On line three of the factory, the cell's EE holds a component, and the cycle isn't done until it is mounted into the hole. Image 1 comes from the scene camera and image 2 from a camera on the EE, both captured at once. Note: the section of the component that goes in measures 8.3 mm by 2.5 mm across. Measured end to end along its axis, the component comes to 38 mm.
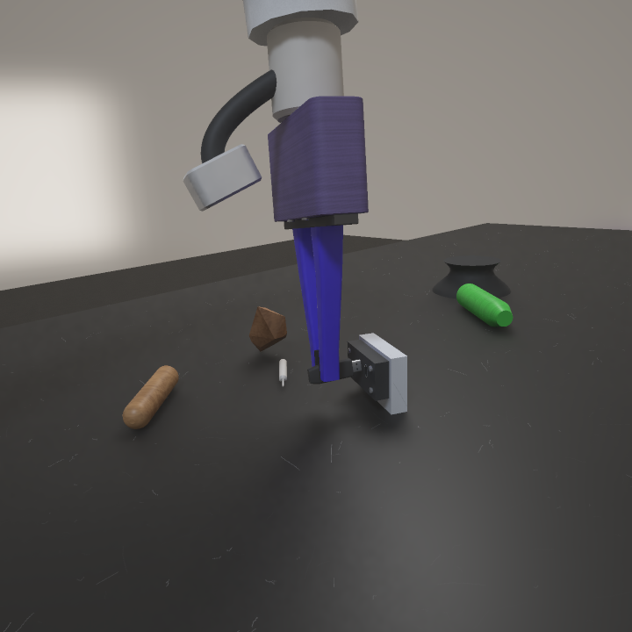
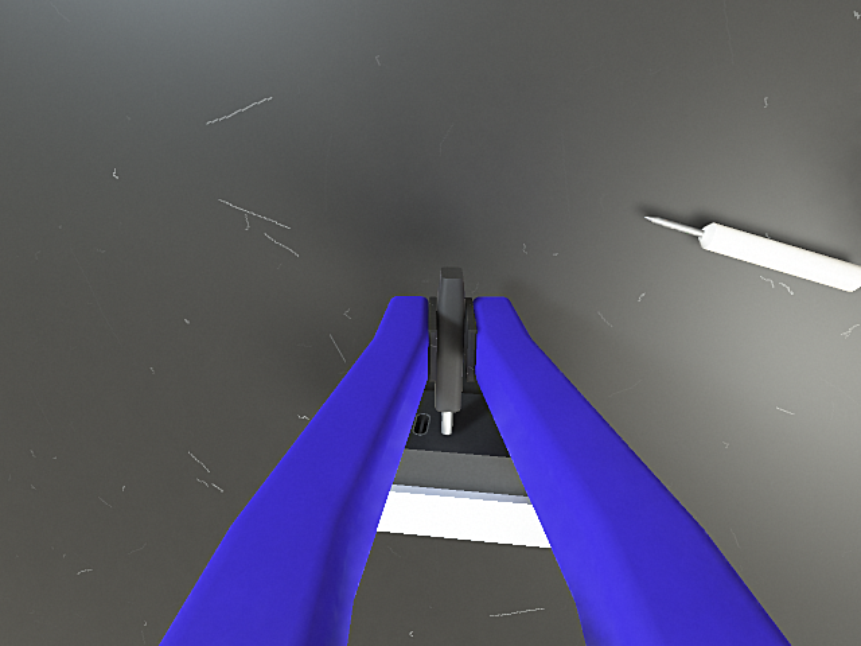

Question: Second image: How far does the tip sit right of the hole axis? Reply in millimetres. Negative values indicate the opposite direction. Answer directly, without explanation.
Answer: 6

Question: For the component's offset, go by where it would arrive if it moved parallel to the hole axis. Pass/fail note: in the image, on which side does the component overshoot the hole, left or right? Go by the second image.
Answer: Right

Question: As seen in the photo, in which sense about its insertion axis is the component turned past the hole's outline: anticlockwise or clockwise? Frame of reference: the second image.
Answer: anticlockwise

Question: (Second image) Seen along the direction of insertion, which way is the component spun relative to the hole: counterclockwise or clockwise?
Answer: It's spun counterclockwise.

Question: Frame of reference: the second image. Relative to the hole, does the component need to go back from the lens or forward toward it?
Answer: Back from the lens, 3 mm.

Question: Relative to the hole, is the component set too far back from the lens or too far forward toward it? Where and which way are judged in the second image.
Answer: Too far forward toward the lens, 3 mm.

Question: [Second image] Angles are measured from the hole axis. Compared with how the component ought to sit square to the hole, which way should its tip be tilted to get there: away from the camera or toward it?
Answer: Away from the camera

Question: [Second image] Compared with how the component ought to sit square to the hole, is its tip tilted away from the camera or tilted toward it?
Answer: Toward it

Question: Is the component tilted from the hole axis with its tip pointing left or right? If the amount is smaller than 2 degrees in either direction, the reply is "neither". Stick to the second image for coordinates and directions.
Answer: neither

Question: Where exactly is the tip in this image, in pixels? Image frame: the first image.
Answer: [360, 365]

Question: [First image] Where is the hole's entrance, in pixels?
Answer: [366, 370]

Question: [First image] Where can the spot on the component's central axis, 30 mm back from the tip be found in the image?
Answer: [319, 374]

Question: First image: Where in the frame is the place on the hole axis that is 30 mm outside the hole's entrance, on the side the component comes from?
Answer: [324, 377]

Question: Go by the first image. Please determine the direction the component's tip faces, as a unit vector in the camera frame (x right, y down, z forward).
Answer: [0.95, -0.18, 0.26]

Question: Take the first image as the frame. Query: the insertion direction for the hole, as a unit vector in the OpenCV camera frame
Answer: [0.95, -0.13, 0.28]

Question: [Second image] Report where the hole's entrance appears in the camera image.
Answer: [421, 423]

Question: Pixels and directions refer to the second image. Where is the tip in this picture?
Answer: [446, 426]

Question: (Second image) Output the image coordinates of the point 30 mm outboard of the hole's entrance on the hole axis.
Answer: [422, 309]

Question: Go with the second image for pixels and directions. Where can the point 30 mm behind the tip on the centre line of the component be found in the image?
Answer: [450, 306]

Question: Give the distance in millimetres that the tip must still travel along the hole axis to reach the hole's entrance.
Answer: 1 mm

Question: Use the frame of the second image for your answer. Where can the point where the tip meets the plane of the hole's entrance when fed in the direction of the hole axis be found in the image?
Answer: [446, 430]

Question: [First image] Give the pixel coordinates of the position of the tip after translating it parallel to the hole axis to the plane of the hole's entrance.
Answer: [362, 364]

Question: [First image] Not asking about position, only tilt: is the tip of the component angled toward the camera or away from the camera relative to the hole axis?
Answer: toward

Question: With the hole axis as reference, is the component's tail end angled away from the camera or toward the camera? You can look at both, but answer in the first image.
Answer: away
